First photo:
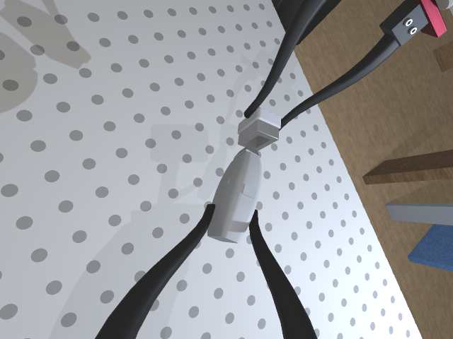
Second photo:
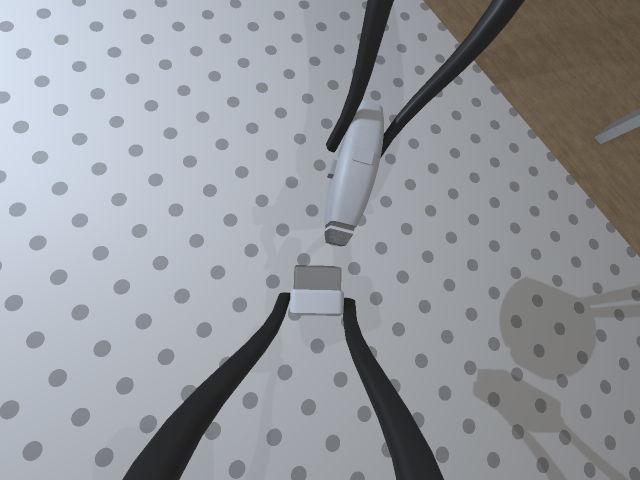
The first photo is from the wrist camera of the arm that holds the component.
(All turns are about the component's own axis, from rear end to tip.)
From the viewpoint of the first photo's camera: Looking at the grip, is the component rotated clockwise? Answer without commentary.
yes

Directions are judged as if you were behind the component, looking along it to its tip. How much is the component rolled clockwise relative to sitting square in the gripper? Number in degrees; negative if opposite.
28.8
